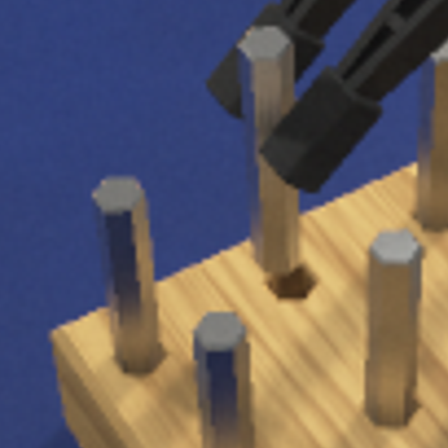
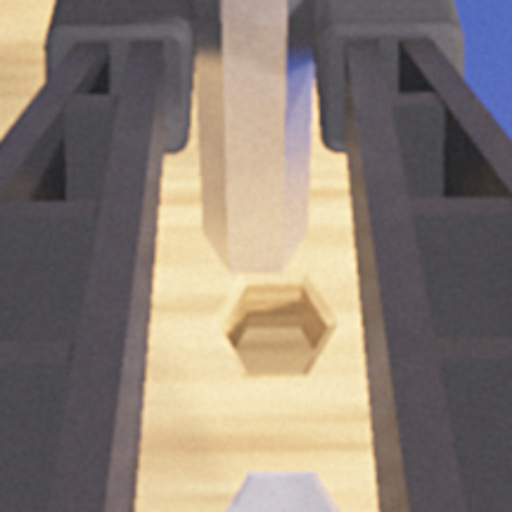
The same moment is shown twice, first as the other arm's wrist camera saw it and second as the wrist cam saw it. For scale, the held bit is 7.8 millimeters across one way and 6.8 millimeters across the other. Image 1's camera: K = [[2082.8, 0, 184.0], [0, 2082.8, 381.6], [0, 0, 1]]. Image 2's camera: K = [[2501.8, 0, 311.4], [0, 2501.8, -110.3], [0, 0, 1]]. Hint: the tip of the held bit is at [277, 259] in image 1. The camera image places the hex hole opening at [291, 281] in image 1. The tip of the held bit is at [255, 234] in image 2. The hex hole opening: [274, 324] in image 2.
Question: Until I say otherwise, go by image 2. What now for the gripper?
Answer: Move the held bit 1 mm right and 3 mm towards the camera. Then slide it straight in.
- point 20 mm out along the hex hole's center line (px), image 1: [289, 199]
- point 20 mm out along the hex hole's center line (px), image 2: [275, 210]
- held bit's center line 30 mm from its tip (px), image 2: [254, 28]
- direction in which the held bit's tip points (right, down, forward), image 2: [-0.02, 0.55, 0.83]
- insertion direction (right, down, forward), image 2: [-0.02, 0.54, 0.84]
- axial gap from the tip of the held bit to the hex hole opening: 9 mm
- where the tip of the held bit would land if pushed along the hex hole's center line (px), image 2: [255, 284]
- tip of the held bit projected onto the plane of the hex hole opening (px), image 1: [278, 295]

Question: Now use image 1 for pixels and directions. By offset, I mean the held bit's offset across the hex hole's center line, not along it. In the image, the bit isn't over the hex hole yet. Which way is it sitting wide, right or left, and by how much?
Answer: Left, 2 mm

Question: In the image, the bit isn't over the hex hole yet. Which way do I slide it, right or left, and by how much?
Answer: Right, 2 mm
